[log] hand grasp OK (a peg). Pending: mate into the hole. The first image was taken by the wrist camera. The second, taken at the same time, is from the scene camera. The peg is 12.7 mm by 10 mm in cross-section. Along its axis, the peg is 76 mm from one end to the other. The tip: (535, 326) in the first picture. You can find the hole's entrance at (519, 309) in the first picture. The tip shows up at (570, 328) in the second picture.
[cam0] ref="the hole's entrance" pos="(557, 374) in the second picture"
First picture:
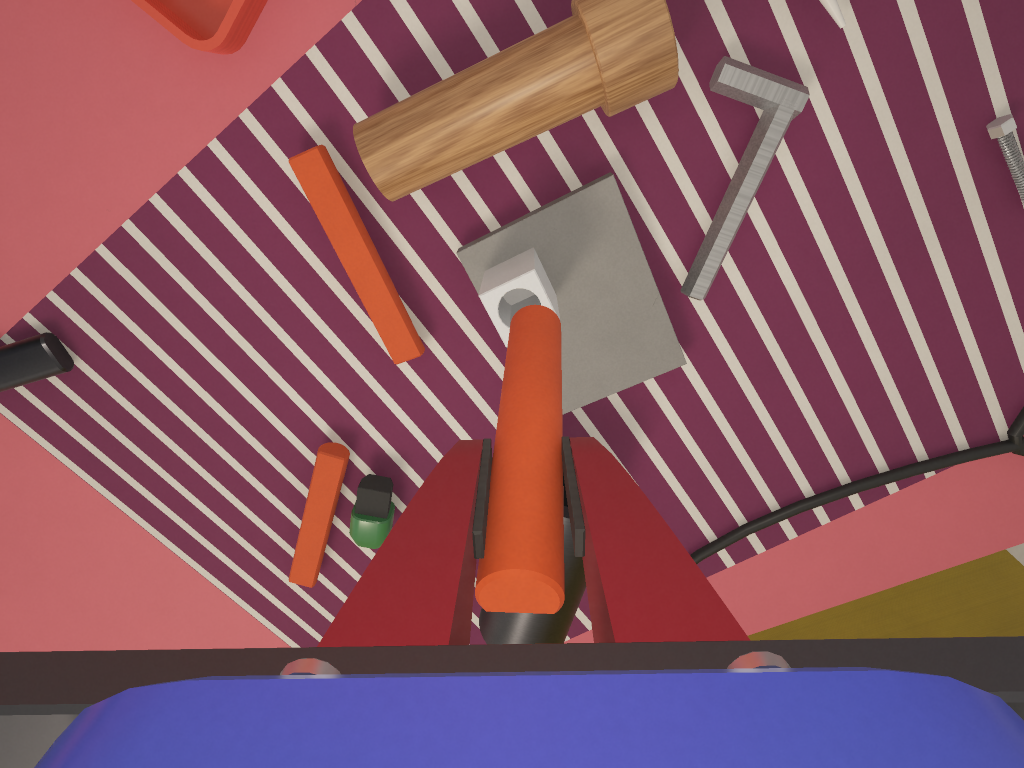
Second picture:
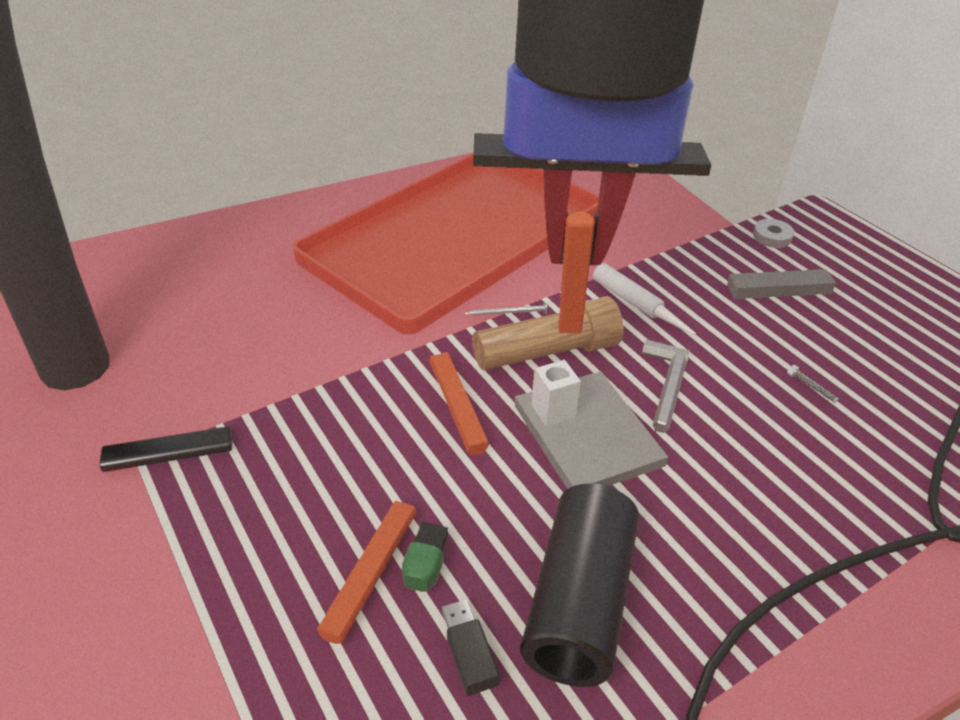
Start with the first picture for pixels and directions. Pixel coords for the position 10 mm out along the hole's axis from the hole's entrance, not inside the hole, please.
(519, 321)
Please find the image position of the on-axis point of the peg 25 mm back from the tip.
(532, 385)
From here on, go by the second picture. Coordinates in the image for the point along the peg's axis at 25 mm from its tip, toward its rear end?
(573, 296)
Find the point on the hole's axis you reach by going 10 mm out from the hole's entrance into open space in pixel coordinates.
(559, 361)
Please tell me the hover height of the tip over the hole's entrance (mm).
28.2
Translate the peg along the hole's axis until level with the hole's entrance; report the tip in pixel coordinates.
(565, 368)
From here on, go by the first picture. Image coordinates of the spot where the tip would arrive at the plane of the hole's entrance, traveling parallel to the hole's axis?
(534, 292)
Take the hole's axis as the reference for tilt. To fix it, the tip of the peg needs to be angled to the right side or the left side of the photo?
It needs to be angled to the left side.
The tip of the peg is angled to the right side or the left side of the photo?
It is angled to the right side.
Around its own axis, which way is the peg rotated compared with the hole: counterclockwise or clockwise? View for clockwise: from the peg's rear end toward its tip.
clockwise
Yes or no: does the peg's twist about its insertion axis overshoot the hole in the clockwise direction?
Yes
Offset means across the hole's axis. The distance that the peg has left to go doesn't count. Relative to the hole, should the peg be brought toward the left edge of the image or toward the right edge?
It should be brought toward the left edge.
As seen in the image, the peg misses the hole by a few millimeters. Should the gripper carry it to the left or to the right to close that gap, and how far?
To the left, 4.3 mm
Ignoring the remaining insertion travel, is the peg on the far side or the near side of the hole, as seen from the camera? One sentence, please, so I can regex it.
It is on the near side.
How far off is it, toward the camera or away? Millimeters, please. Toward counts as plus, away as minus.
+5.3 mm
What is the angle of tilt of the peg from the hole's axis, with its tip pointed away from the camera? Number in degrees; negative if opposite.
-10
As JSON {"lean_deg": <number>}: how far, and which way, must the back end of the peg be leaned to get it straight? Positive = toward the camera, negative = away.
{"lean_deg": 10}
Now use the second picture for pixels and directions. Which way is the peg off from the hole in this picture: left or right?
right
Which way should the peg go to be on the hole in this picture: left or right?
left
